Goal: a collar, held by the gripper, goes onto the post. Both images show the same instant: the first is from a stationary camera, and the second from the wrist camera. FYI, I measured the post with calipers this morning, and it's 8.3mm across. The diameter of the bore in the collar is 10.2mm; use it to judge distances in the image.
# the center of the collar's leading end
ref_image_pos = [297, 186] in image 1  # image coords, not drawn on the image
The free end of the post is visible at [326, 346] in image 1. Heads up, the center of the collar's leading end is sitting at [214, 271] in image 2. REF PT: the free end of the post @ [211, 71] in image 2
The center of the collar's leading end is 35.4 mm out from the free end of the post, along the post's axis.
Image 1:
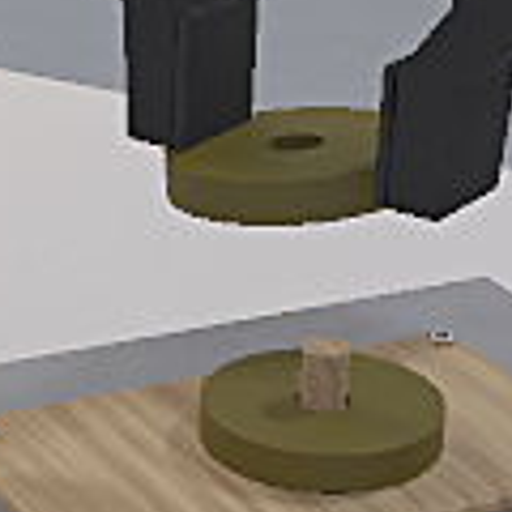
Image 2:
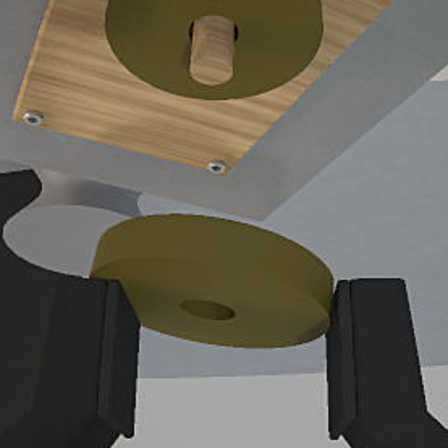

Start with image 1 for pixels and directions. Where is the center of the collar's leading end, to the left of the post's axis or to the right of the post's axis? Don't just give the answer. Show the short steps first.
Leading end at [297, 186], post at [326, 346]
Gap along the axis ≈ 35.4 mm
Pushed straight on, it lands at [286, 376]
Its miss has a component of 38.3 px left
Scale that way ≈ 5.68 px/mm
Offset = 38.3 / 5.68 = 6.7 mm
Final answer: left
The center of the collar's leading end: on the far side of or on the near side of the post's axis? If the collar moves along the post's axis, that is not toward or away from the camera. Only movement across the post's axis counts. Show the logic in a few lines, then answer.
Image 1: leading end at [297, 186], post at [326, 346]
Image 2: leading end at [214, 271], post at [211, 71]
Let g be the gap along the axis, d the offset away from image 1's camera, and s the offset to the right in image 1
s ≈ -6.7 mm
In image 1 it looks 26.7 mm out along the axis: 0.91 g + 0.41 d = 26.7
In image 2 it looks 36.5 mm out along the axis: 0.75 g - 0.54 d - 0.38 s = 36.5
Solving: g = 35.5 mm, d = -13.6 mm
Final answer: near side
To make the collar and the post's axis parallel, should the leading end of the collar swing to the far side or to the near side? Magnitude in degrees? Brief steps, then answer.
If it were straight, the collar would be seen about 69° from end-on
It's seen about 73° from end-on
Its rear end leans 73 - 69 = 4° to the far side, so its leading end points to the near side
Final answer: 4° to the far side
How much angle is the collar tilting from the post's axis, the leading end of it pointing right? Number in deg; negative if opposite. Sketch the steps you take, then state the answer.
Leading end at [297, 186]
10 mm back along its center line: [293, 129]
If it were straight, that would be at [300, 130]
The difference has a component of 7.4 px left
At about 5.96 px/mm, that's 7.4 / 5.96 = 1.2 mm
Its rear end leans asin(1.2 / 10) = 7° that way, so its leading end points right
Final answer: 7
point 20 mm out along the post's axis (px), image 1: [333, 242]
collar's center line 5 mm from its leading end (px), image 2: [210, 296]
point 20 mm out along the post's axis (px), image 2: [207, 156]
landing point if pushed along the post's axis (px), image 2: [220, 117]
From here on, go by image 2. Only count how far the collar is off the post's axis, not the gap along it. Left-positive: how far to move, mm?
2.2 mm
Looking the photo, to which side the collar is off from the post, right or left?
Right
